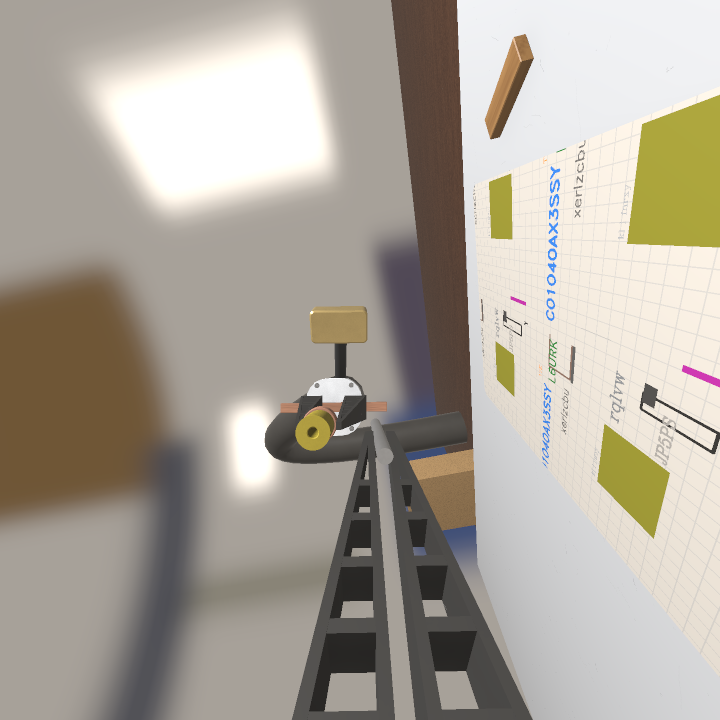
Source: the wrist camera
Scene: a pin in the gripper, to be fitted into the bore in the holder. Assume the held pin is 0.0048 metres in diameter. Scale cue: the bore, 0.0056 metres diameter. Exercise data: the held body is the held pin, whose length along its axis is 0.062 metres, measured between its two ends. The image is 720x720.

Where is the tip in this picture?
[375, 423]

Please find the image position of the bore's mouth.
[312, 432]

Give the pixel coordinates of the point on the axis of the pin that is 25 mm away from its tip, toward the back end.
[378, 432]

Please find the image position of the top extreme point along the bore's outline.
[312, 427]

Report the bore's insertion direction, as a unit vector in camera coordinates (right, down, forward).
[-0.01, 0.06, 1.00]

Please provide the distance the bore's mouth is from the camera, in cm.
16.6 cm

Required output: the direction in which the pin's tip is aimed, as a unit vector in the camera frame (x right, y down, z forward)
[0.00, 0.06, 1.00]

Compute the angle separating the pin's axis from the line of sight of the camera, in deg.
9

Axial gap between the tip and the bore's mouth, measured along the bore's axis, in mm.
Unclear from nearly end-on: probably 7 to 25 mm. A side view would help.

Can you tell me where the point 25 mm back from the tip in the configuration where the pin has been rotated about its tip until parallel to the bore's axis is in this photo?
[378, 432]

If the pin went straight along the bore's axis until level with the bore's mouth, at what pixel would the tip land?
[374, 420]

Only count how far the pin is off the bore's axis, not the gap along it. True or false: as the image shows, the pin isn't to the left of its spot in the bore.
True

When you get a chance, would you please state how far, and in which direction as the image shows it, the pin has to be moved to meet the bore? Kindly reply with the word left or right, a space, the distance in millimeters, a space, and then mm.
left 32.7 mm

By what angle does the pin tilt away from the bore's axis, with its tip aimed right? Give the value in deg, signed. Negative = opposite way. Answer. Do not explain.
0

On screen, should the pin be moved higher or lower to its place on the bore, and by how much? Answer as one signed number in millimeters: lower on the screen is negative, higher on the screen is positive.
-6.5 mm

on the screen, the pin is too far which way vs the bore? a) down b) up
b
